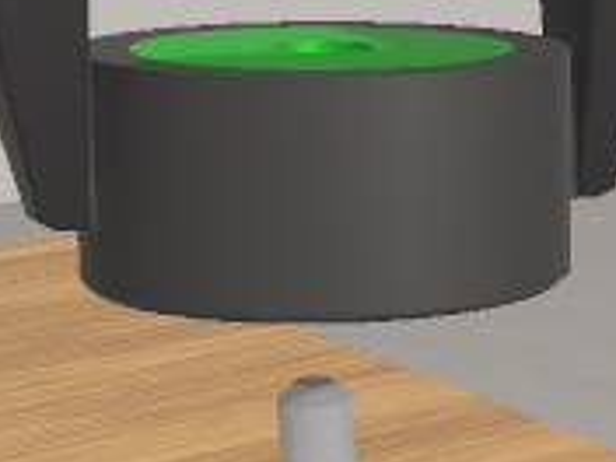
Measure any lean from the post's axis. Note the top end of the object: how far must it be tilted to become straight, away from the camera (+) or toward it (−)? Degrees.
-3°
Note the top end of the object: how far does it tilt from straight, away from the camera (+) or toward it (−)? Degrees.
3°
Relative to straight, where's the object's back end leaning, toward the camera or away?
It's leaning away from the camera.
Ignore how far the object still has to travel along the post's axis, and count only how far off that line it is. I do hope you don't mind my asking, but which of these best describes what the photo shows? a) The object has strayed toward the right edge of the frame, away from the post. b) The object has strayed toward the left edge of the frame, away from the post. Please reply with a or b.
a
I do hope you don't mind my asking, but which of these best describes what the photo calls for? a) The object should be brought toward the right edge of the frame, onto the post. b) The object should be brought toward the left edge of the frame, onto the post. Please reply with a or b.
b
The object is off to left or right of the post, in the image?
Right
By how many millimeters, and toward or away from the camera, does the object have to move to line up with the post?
6.1 mm away from the camera.
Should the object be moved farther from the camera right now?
Yes
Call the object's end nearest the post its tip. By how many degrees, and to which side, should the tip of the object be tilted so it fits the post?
2° to the right
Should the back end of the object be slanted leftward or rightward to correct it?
It should be slanted leftward.
